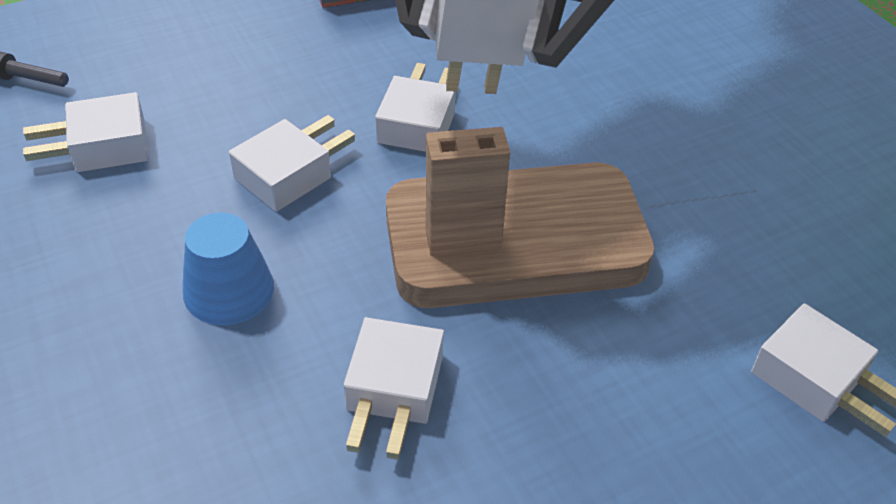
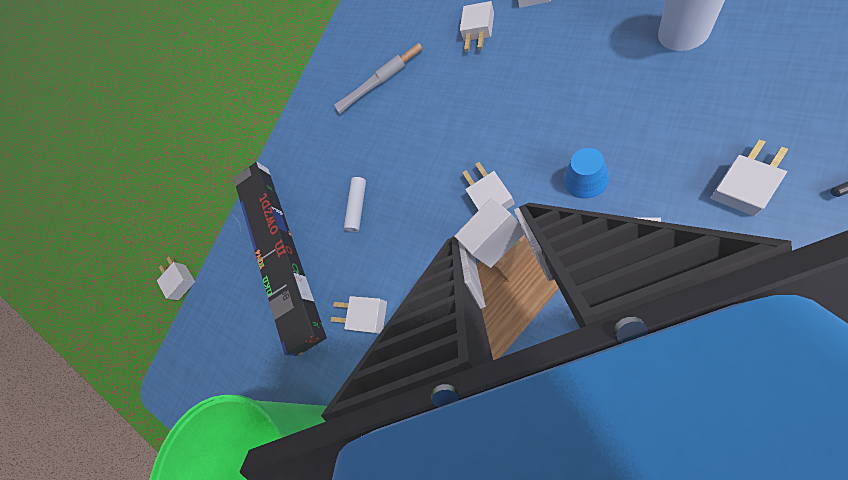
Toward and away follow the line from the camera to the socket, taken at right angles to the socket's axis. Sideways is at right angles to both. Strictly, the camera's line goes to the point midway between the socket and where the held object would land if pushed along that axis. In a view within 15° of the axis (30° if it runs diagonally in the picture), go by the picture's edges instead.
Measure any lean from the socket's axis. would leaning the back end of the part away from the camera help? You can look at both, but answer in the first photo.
yes

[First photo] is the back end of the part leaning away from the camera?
no

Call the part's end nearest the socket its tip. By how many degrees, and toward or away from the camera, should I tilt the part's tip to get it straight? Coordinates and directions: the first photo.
6 degrees, toward the camera.

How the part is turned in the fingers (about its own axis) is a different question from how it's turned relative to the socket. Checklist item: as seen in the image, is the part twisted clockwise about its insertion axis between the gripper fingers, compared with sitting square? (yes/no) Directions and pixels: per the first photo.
No

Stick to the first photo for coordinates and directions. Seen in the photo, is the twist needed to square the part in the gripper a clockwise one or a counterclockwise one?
It's a clockwise twist.

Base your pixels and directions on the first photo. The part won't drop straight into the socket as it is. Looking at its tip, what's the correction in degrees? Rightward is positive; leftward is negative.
+6°

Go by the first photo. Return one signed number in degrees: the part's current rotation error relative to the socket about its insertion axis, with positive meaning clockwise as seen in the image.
6

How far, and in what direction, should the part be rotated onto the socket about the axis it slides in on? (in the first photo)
6 degrees counterclockwise

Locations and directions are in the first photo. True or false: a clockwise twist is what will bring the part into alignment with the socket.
False

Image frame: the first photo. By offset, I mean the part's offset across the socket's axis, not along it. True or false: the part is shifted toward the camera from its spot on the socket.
False

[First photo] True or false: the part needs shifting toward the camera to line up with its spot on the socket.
True
